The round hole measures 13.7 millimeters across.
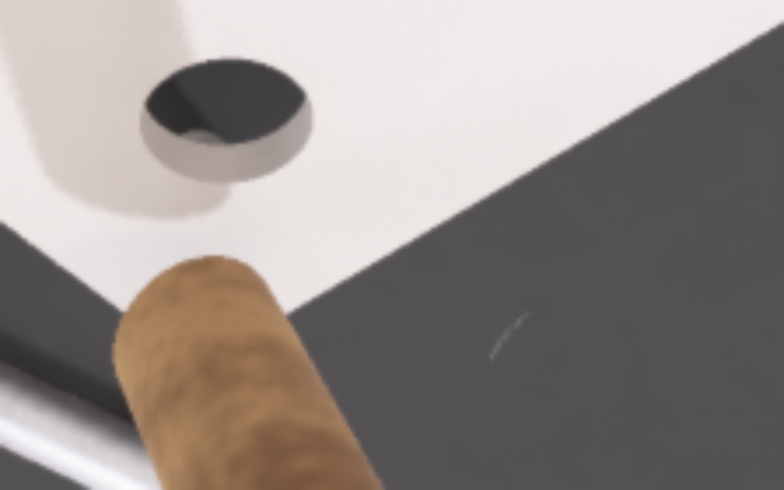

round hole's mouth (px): [226, 122]
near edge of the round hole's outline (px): [224, 58]
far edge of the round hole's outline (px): [229, 183]
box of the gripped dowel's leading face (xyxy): [114, 255, 276, 415]
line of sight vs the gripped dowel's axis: 40°
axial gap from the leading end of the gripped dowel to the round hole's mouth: 8 mm
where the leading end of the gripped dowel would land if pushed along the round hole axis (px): [193, 246]
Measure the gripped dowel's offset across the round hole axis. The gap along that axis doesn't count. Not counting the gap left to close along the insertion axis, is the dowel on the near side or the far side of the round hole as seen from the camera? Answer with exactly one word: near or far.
far
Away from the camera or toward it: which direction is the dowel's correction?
Toward the camera.
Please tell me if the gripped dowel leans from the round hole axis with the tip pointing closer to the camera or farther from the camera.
farther
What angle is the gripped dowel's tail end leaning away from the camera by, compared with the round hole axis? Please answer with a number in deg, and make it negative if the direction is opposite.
-17
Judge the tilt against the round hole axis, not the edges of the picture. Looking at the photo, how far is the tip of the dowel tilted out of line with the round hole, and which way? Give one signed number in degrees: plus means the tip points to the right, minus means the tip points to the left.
-17°
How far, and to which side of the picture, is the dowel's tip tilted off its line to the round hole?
17° to the left
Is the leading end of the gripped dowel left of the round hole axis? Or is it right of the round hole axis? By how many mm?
left, 3 mm
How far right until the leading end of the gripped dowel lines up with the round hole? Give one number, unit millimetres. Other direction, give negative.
+3
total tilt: 24°
